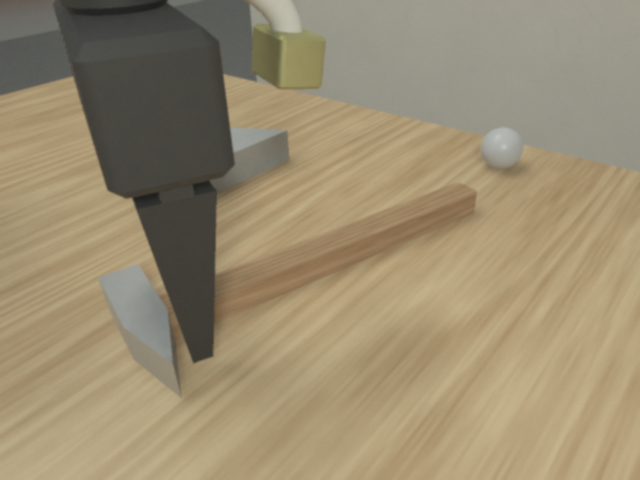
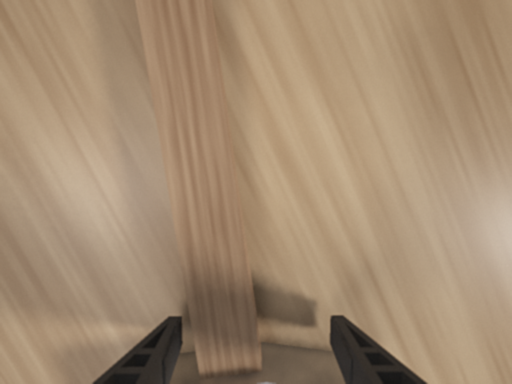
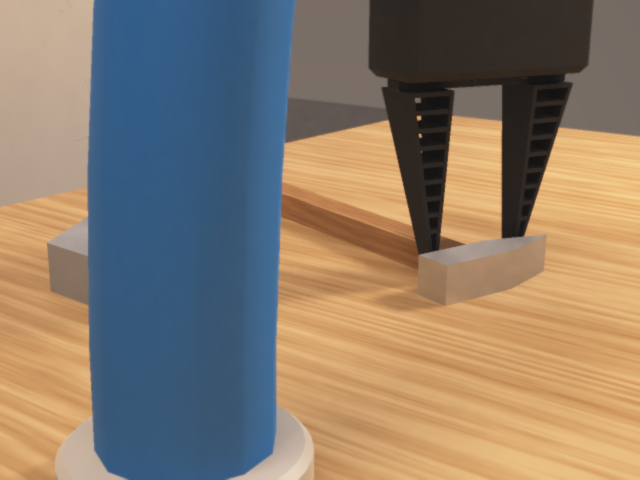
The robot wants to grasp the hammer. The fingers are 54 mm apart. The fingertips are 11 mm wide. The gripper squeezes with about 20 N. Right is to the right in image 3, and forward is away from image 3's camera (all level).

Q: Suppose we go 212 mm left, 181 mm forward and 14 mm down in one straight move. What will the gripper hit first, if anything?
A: The hammer
